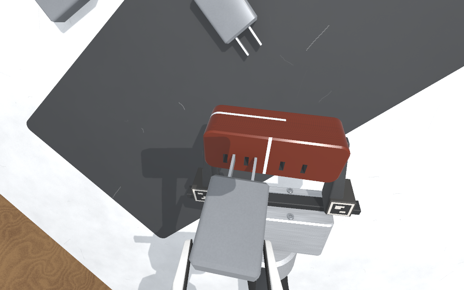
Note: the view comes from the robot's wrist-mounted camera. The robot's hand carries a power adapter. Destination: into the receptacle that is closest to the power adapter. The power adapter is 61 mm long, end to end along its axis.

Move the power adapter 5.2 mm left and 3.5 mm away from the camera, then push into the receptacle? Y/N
No. Swing the power adapter's tail end 10° toward the camera, pivoting on its tip. Then make that move, and slide it straight in.
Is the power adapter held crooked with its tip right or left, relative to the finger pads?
right
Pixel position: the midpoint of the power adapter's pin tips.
(244, 158)
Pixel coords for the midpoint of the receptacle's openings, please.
(235, 159)
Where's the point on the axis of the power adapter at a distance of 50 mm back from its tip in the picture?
(228, 247)
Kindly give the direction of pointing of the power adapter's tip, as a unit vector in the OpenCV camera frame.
[0.18, -0.79, 0.59]
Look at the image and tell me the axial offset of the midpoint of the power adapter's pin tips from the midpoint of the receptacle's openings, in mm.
0.8 mm
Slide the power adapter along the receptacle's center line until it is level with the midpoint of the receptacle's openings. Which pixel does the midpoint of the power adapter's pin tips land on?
(245, 157)
